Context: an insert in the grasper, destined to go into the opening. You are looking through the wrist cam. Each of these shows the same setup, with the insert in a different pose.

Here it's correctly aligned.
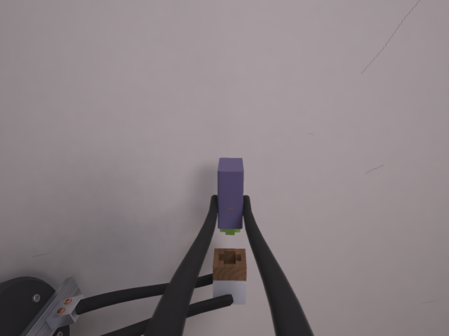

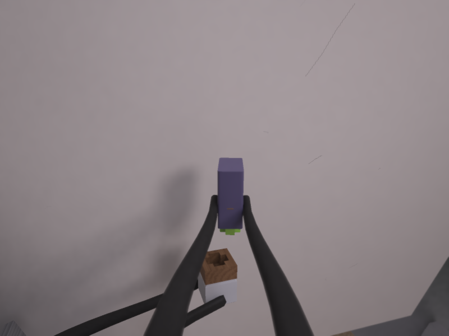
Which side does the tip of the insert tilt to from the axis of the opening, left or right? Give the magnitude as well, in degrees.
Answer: 0 degrees
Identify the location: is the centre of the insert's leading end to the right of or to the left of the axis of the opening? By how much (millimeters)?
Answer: 7 mm right
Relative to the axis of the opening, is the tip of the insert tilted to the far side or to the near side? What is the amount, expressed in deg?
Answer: 0 degrees
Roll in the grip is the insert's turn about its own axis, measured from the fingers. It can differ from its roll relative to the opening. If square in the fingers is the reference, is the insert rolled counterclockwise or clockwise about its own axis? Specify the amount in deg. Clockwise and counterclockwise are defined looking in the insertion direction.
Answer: 0 degrees
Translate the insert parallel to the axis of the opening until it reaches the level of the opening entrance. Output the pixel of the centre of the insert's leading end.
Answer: (229, 260)
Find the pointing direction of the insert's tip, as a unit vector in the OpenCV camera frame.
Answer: [-0.01, 0.96, 0.29]

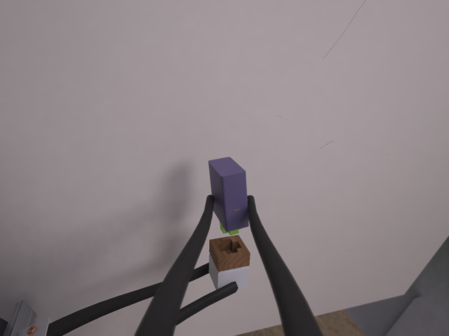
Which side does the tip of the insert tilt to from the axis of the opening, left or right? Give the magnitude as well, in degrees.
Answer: 6 degrees right
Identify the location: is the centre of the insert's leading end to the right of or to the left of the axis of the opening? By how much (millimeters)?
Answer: 1 mm right
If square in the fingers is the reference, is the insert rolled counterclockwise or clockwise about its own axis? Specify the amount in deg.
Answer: 19 degrees counterclockwise
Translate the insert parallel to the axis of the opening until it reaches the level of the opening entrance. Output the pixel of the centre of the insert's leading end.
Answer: (230, 246)
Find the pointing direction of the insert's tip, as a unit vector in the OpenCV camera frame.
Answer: [0.07, 0.93, 0.36]

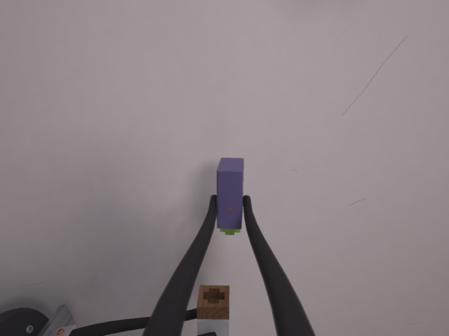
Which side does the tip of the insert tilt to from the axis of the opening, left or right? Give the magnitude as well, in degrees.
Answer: 0 degrees
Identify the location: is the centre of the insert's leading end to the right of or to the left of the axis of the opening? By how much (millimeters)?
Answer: 9 mm right
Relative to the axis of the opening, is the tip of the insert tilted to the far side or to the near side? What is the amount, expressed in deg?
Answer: 0 degrees
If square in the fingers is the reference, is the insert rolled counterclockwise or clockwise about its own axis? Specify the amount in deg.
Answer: 3 degrees clockwise
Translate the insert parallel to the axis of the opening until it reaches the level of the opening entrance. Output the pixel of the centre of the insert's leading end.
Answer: (229, 295)
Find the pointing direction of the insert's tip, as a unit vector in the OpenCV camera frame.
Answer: [-0.01, 0.96, 0.29]

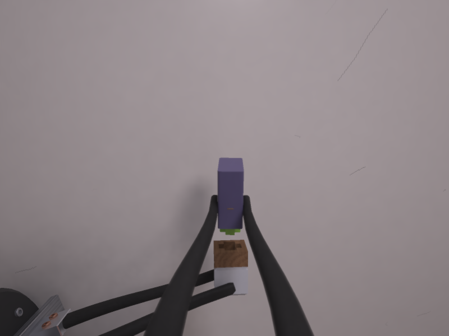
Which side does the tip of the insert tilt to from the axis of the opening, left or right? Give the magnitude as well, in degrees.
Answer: 1 degree left
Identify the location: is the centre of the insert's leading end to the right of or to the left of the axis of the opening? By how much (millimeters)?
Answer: 0 mm
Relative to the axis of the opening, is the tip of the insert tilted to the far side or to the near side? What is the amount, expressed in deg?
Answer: 10 degrees to the far side
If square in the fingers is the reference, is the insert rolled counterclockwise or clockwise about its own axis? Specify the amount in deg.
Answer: 0 degrees
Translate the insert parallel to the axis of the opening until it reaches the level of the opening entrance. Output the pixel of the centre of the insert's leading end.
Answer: (230, 248)
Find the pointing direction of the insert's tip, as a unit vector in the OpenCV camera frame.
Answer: [-0.01, 0.96, 0.29]

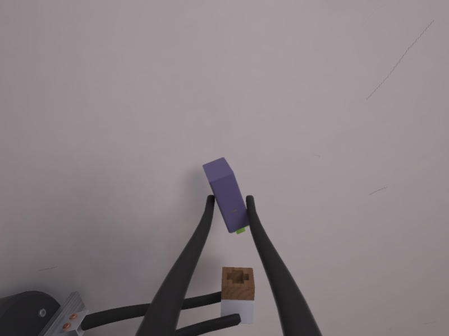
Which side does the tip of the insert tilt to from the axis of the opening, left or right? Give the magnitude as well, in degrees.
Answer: 19 degrees right
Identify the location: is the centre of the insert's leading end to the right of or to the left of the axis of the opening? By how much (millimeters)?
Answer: 1 mm left
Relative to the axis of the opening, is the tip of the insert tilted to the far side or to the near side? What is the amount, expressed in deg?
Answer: 11 degrees to the far side
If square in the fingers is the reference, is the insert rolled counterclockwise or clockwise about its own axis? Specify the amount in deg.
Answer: 14 degrees counterclockwise
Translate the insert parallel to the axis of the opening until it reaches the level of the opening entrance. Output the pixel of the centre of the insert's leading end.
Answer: (236, 274)
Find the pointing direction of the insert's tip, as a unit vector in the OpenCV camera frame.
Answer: [0.31, 0.87, 0.39]

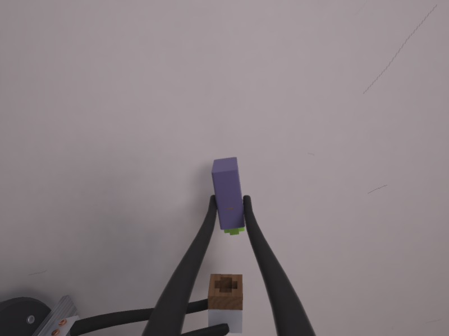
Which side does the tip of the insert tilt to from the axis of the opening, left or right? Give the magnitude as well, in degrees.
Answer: 8 degrees right
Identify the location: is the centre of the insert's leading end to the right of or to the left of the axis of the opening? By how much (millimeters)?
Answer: 4 mm right
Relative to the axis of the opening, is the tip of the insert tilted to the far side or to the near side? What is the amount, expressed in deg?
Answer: 1 degree to the near side
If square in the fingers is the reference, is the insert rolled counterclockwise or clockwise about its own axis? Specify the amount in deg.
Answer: 0 degrees
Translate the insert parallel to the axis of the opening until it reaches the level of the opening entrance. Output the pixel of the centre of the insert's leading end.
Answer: (233, 274)
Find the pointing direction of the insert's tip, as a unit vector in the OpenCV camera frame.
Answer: [0.14, 0.95, 0.27]

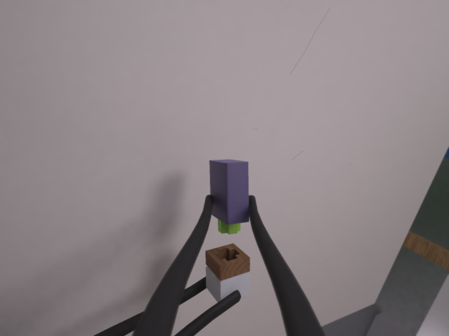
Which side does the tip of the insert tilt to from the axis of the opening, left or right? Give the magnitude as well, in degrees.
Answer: 1 degree right
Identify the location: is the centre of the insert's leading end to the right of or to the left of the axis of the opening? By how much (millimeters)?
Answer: 1 mm right
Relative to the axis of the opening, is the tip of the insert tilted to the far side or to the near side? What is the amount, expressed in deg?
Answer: 9 degrees to the near side
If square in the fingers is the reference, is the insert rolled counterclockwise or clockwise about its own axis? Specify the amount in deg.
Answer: 24 degrees counterclockwise
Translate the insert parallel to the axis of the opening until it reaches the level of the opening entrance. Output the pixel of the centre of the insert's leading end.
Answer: (229, 256)
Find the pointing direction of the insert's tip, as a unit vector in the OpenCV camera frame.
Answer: [0.02, 1.00, 0.09]
